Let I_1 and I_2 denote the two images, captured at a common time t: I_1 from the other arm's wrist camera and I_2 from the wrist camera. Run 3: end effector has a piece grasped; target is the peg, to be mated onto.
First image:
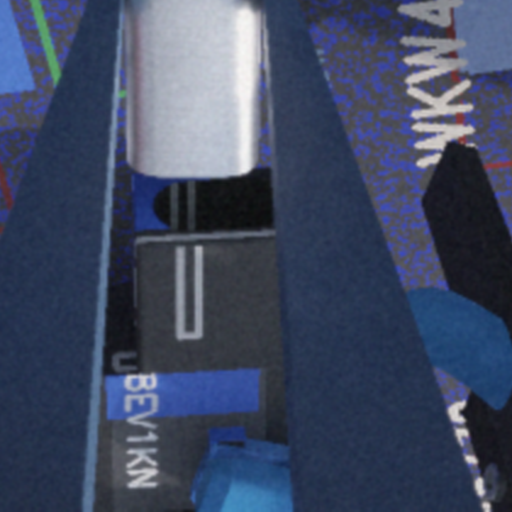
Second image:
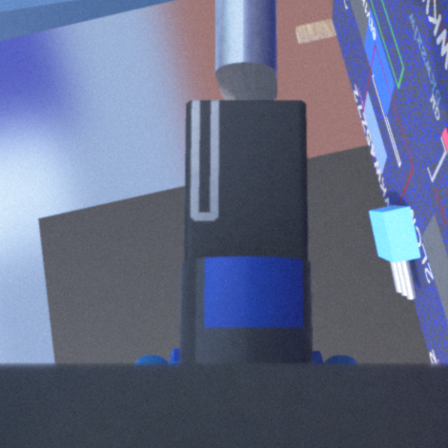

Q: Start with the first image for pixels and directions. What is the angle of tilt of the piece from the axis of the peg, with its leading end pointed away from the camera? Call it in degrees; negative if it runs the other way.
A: 0
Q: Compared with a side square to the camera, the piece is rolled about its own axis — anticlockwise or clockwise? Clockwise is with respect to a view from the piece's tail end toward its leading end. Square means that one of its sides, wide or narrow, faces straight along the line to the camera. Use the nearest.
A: clockwise
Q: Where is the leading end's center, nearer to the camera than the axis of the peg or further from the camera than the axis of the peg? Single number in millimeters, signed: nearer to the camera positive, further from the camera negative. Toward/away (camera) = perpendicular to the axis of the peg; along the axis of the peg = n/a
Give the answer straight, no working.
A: 0
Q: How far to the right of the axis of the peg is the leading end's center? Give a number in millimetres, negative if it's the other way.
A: +4
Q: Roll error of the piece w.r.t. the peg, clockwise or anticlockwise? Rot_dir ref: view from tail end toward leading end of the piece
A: clockwise
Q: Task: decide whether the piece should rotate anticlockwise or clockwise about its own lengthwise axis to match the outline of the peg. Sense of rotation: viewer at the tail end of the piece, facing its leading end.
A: anticlockwise
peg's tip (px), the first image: (192, 155)
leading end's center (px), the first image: (222, 203)
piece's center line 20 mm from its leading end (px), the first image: (221, 337)
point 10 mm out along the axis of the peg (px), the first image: (192, 224)
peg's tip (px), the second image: (247, 85)
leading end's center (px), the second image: (246, 128)
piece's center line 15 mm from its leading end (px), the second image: (246, 246)
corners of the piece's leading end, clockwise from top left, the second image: (185, 98), (307, 98), (293, 150), (198, 150)
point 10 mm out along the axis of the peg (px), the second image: (247, 158)
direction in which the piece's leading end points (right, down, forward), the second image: [0.00, -0.99, 0.15]
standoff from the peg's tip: 7 mm
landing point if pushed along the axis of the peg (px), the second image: (246, 75)
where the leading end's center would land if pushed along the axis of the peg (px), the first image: (223, 154)
